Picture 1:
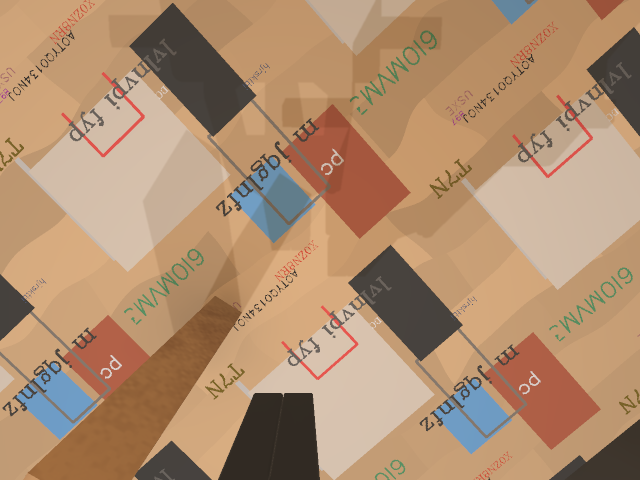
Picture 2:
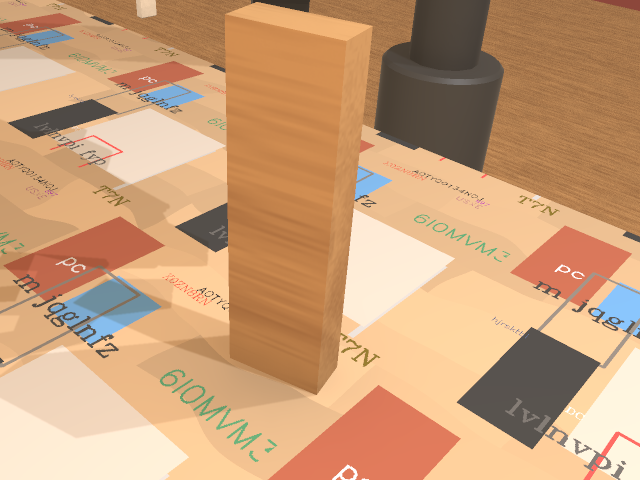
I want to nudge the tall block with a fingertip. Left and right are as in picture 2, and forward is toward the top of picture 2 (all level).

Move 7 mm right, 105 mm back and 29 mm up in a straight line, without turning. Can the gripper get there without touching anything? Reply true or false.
false
